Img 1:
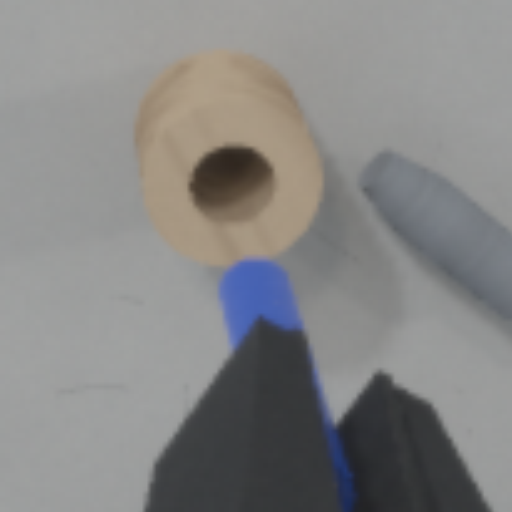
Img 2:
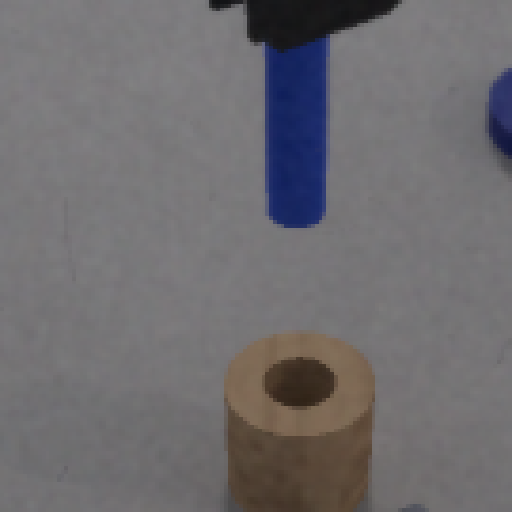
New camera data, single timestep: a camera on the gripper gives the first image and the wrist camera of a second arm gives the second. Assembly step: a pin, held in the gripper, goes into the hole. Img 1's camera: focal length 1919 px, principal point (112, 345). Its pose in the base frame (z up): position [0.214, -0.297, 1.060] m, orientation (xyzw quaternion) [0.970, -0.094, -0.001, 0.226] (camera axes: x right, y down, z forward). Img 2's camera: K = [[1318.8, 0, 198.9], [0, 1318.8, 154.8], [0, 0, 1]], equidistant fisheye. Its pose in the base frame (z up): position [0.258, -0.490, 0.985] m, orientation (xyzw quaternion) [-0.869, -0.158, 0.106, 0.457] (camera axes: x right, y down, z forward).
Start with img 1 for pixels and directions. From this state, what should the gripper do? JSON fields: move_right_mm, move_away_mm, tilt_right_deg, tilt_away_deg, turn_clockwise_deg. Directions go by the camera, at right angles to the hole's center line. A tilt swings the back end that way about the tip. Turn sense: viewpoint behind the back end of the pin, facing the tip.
{"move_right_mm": 0.5, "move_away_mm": 0.0, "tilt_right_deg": 0, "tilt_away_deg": 0, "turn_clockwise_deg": 0}

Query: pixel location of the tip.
(254, 290)

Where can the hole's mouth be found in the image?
(232, 185)

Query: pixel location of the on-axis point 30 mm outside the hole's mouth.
(263, 301)

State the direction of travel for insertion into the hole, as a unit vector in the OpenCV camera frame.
[-0.04, -0.44, 0.90]

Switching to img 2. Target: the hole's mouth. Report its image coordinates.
(299, 381)

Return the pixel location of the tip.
(296, 210)

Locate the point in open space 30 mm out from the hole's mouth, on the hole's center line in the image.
(301, 190)

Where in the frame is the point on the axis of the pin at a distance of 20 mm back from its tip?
(296, 58)

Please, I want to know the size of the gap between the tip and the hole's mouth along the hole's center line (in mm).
27.2 mm

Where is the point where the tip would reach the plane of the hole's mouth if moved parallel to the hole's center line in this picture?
(295, 381)

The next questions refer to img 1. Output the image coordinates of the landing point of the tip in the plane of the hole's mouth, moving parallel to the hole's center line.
(227, 187)
